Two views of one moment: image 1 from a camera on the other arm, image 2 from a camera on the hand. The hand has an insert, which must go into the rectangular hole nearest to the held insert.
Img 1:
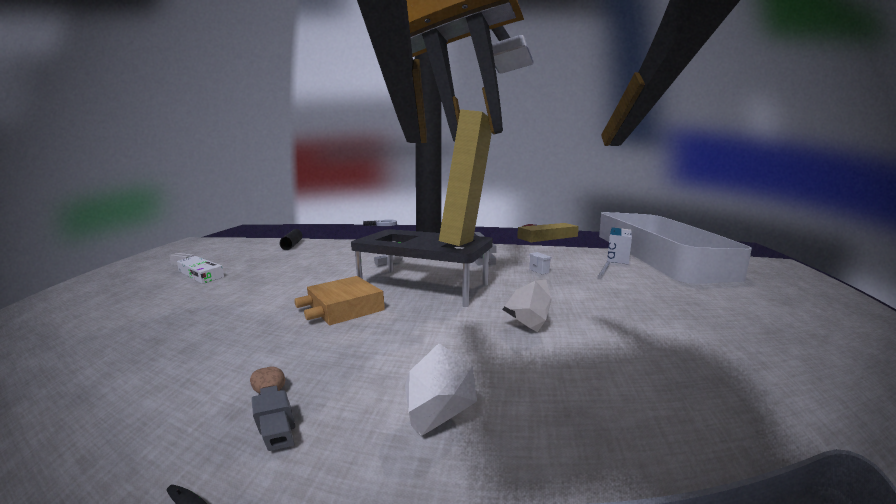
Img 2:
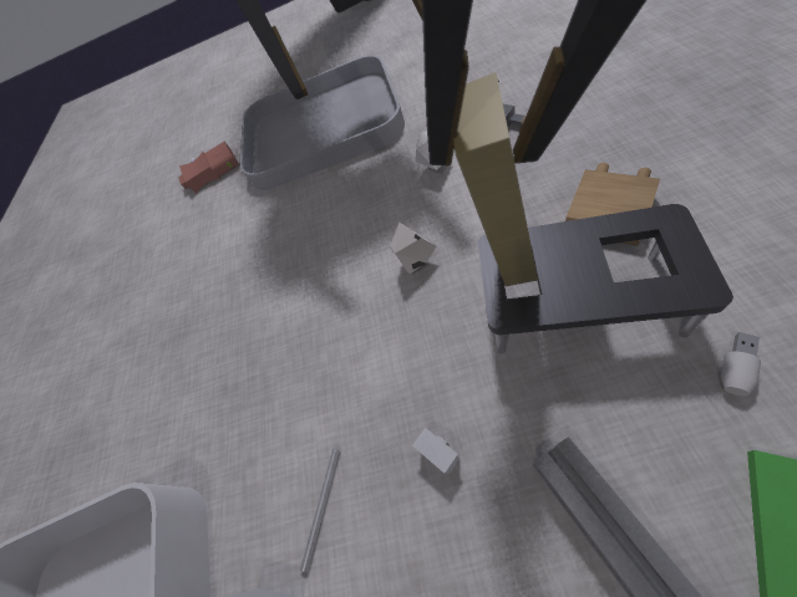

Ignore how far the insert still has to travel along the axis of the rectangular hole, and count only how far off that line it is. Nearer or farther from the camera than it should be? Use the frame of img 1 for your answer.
nearer
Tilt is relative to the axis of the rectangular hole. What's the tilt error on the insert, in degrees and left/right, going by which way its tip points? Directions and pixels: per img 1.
9° left
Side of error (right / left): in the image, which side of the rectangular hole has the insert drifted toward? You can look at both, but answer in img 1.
Left
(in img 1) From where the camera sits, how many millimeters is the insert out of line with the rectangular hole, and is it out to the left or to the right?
2.0 mm, to the left
